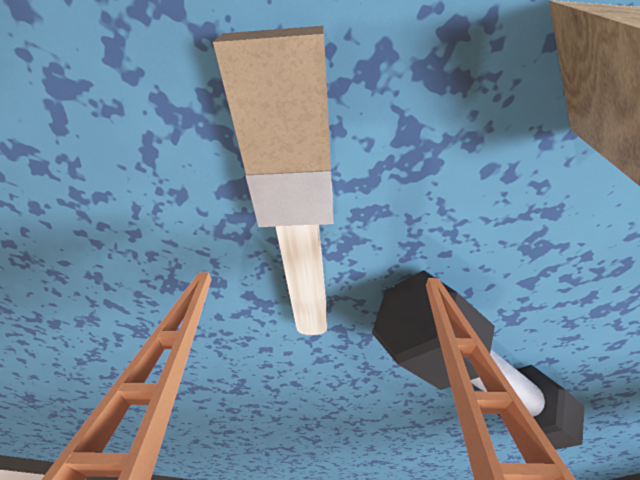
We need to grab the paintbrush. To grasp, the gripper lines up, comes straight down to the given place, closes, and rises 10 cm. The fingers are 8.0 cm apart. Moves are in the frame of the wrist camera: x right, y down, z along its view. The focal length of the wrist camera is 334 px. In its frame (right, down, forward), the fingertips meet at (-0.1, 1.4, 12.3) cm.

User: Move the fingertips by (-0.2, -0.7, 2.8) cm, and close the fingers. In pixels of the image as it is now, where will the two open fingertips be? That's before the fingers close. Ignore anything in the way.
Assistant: (225, 254) and (402, 259)

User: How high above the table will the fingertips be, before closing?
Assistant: 1.8 cm

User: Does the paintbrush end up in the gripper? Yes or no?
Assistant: No

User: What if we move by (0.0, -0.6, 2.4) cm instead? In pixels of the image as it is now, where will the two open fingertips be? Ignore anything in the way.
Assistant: (227, 256) and (409, 260)
